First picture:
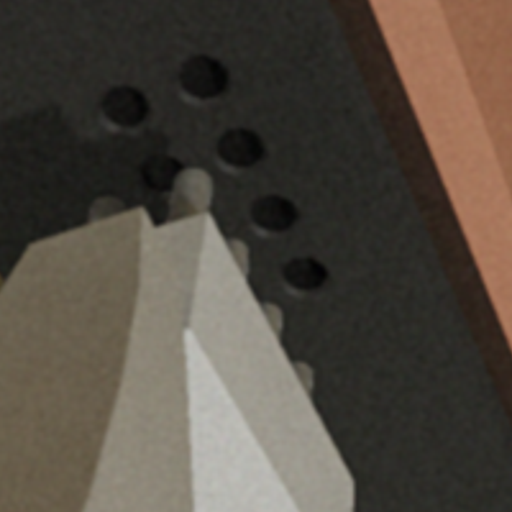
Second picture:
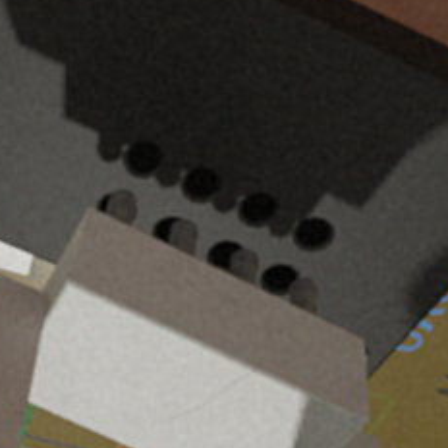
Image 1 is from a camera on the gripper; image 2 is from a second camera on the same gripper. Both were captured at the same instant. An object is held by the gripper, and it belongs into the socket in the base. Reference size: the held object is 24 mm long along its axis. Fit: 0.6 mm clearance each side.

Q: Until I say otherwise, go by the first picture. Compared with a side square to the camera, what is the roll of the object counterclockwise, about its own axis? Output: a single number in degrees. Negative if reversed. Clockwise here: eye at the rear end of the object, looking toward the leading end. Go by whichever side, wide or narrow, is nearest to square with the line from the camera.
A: 29.9

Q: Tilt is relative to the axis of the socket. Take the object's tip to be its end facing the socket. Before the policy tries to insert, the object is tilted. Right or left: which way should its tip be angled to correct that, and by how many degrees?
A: Right, 3.0 degrees

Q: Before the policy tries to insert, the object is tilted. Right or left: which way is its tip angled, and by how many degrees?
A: Left, 3.0 degrees

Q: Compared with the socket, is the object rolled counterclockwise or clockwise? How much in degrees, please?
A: Clockwise, 1.7°

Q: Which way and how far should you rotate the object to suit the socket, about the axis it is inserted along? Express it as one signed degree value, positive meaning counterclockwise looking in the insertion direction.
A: +1.7°

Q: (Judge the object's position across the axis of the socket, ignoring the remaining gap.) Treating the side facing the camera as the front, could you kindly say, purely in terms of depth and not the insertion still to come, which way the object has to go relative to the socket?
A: Toward the front

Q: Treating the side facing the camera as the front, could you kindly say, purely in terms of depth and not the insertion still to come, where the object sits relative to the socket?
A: Behind it

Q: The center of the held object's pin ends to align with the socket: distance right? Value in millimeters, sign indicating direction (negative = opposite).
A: -1.1

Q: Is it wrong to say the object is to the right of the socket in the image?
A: No
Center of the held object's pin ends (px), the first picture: [206, 296]
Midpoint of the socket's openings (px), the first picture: [217, 197]
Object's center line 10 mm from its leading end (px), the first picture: [194, 375]
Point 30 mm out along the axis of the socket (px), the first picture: [163, 424]
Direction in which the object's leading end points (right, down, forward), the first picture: [0.19, -0.76, 0.62]
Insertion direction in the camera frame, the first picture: [0.24, -0.74, 0.62]
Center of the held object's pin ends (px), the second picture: [197, 269]
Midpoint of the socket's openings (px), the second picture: [214, 222]
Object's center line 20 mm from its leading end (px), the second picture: [182, 383]
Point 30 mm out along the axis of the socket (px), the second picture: [210, 377]
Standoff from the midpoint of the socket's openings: 12.0 mm
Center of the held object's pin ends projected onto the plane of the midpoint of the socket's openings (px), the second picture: [200, 214]
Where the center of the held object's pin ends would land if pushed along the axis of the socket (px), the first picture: [225, 214]

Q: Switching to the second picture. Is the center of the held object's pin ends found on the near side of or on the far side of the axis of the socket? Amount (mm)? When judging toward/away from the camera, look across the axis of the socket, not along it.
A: Near side, 1.1 mm
